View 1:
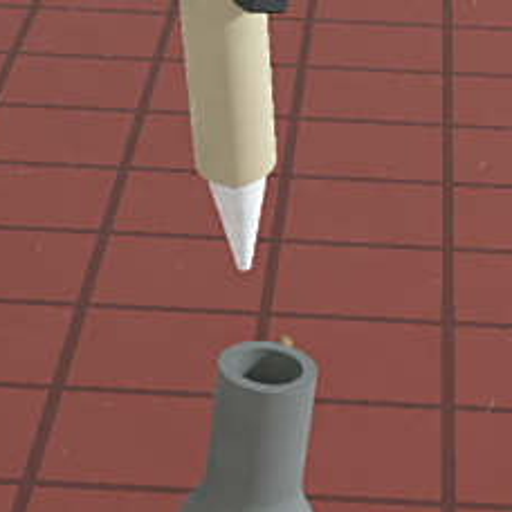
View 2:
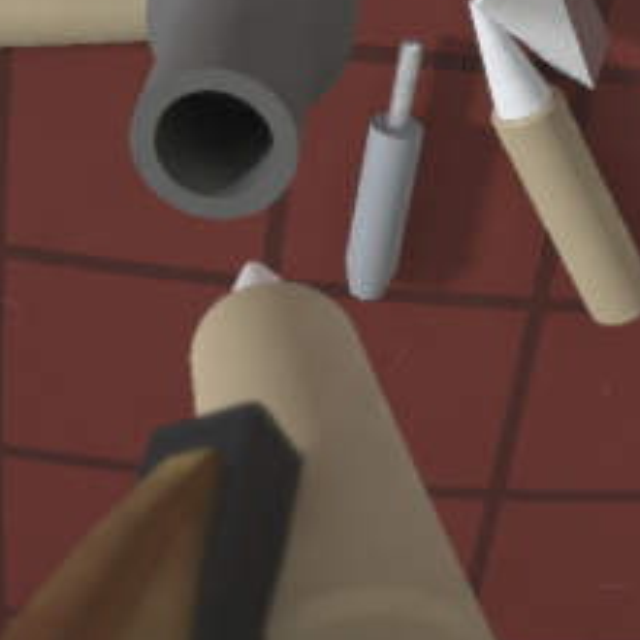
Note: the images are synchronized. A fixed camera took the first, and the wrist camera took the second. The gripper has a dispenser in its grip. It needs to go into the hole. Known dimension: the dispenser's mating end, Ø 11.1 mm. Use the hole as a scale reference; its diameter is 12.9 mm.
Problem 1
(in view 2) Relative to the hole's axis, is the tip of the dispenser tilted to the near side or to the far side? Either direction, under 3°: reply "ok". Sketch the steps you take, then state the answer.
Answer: Tip at [254, 272]
50 mm back along its center line: [311, 490]
If it were straight, that would be at [187, 623]
The difference has a component of 137.1 px to the near side
At about 10.41 px/mm, that's 137.1 / 10.41 = 13.2 mm
Its rear end leans asin(13.2 / 50) = 15° that way, so its tip points to the far side
Answer: Far side
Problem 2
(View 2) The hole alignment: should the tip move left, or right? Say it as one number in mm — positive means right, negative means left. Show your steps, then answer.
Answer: Tip at [254, 272], hole at [213, 145]
Gap along the axis ≈ 17.4 mm
Pushed straight in, it lands at [270, 190]
Its miss has a component of 66.2 px right
Scale that way ≈ 9.42 px/mm
Offset = 66.2 / 9.42 = 7.0 mm
Answer: -7.0
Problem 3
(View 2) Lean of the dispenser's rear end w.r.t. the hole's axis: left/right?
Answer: Right
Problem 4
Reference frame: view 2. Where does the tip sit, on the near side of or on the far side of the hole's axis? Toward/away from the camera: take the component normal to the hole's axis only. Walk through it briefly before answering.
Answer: View 2: tip at [254, 272], hole at [213, 145]
View 1: tip at [244, 266], hole at [267, 366]
Let g be the gap along the axis, d the offset away from view 2's camera, and s the offset to the right in view 2
s ≈ 7.0 mm
In view 2 it looks 11.0 mm out along the axis: 0.46 g + 0.89 d - 0.04 s = 11.0
In view 1 it looks 17.2 mm out along the axis: 0.86 g + 0.5 d + 0.06 s = 17.2
Solving: g = 17.4 mm, d = 3.7 mm
Answer: Far side
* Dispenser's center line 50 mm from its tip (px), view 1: [225, 38]
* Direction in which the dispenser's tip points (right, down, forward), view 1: [0.04, 0.66, 0.75]
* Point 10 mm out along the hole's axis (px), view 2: [201, 188]
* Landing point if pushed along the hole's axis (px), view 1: [234, 349]
